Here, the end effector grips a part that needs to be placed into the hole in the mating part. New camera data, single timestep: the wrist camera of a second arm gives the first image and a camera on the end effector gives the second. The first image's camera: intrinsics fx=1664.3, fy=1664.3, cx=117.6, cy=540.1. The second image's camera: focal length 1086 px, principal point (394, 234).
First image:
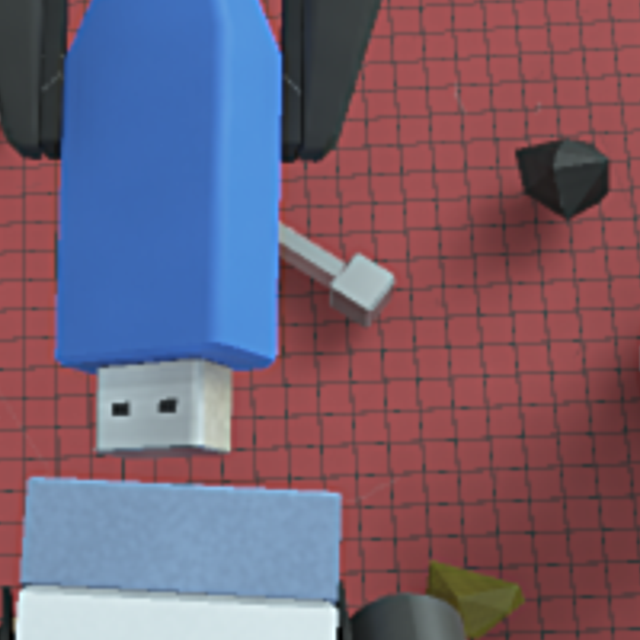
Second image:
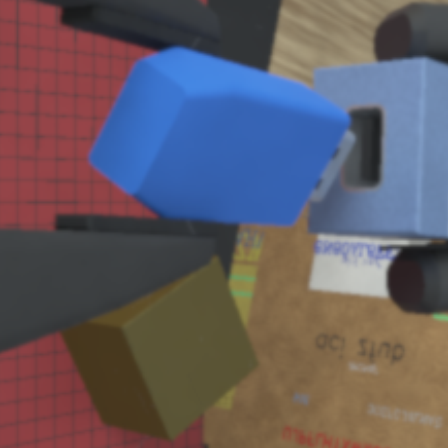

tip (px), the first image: (162, 453)
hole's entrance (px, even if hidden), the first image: (184, 511)
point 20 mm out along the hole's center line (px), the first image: (196, 296)
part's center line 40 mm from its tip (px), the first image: (173, 22)
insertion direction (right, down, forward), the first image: [-0.06, 0.98, -0.20]
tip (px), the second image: (323, 159)
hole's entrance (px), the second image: (363, 148)
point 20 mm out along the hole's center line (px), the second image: (277, 130)
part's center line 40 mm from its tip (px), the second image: (150, 129)
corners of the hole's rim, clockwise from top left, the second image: (346, 109), (383, 106), (380, 187), (343, 188)
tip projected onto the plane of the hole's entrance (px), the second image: (347, 164)
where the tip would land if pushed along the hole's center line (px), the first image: (158, 517)

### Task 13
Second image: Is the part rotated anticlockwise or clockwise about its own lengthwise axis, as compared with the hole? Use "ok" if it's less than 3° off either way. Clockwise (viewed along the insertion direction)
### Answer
clockwise

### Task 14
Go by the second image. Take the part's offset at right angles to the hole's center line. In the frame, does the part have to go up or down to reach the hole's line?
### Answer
It has to go up in the frame.

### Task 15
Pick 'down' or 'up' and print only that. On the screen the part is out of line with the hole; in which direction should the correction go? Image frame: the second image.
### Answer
up

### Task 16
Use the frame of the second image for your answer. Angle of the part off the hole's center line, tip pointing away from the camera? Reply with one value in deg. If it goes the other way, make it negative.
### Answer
8

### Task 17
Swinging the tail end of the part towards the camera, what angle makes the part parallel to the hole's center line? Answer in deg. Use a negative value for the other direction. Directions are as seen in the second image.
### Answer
-8

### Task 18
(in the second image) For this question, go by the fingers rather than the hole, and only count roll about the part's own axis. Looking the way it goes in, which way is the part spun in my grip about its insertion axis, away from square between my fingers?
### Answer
Clockwise

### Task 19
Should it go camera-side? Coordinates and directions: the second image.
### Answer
Yes.

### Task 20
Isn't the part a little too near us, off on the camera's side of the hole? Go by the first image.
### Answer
No
